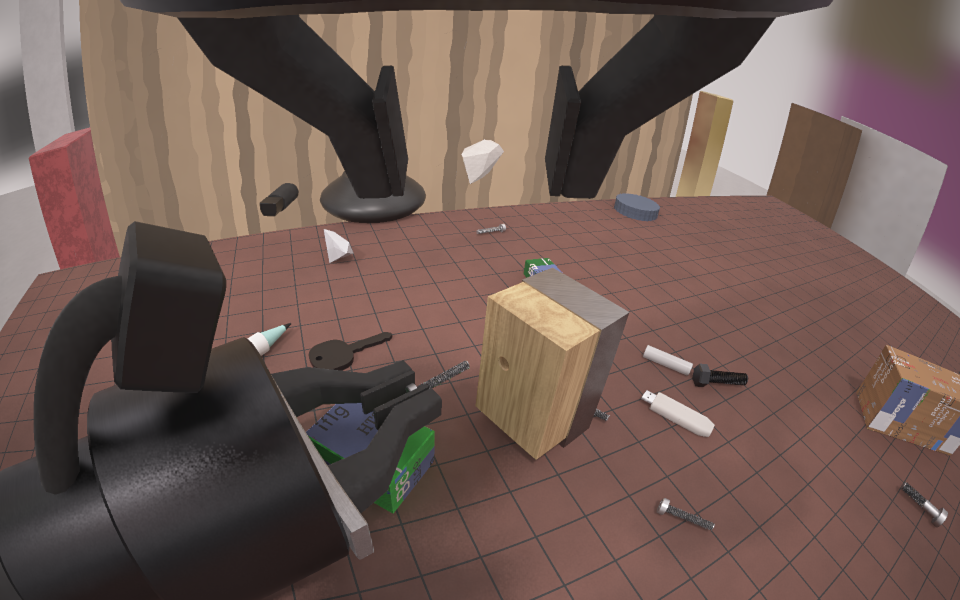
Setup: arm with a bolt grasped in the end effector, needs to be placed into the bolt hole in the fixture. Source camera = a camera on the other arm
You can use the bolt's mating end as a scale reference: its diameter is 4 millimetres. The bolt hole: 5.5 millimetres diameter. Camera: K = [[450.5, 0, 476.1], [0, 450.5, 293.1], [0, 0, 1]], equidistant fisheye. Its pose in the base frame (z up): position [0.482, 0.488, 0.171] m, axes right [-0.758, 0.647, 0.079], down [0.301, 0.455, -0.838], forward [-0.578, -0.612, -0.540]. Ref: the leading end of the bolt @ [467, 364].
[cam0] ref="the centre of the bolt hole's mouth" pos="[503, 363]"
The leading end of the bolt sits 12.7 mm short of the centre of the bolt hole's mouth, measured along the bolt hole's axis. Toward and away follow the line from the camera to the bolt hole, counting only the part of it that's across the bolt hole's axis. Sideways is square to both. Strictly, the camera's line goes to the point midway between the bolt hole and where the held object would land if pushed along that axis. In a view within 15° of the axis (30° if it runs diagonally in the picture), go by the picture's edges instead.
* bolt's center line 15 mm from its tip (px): [437, 380]
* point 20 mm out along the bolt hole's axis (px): [466, 383]
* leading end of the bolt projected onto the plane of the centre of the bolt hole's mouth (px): [490, 352]
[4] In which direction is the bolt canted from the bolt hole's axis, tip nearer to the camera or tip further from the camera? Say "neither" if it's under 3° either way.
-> nearer
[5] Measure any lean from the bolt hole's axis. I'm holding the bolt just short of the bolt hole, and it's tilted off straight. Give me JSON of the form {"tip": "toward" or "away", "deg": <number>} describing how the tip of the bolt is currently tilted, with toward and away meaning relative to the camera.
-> {"tip": "toward", "deg": 9}
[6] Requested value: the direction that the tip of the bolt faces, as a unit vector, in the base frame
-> [-0.99, 0.07, 0.14]
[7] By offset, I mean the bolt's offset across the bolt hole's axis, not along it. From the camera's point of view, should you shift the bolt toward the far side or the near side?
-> The near side
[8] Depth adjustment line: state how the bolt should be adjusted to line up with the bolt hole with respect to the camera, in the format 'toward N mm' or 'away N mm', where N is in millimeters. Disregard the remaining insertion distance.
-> toward 5 mm
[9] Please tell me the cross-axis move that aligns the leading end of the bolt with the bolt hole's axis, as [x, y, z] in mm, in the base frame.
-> [0.0, 8.4, -0.2]
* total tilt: 9°
